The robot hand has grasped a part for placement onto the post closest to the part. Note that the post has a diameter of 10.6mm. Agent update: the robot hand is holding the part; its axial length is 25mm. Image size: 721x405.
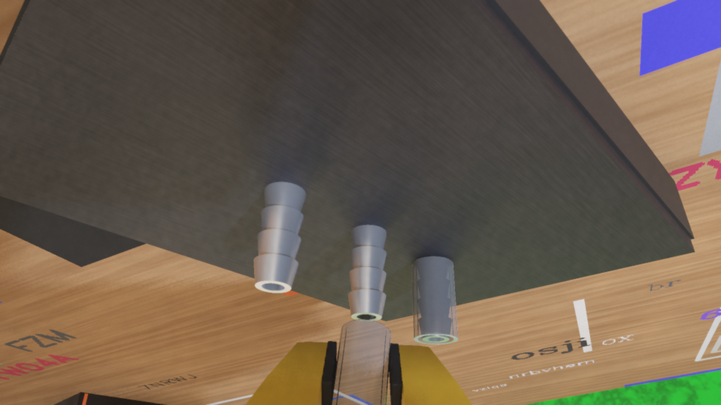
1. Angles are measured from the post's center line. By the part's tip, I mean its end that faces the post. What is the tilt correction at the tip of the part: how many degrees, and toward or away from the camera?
13° toward the camera
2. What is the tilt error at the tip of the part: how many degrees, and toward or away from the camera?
13° away from the camera
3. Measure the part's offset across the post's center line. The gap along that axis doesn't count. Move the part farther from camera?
No
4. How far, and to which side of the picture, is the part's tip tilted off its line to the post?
4° to the right
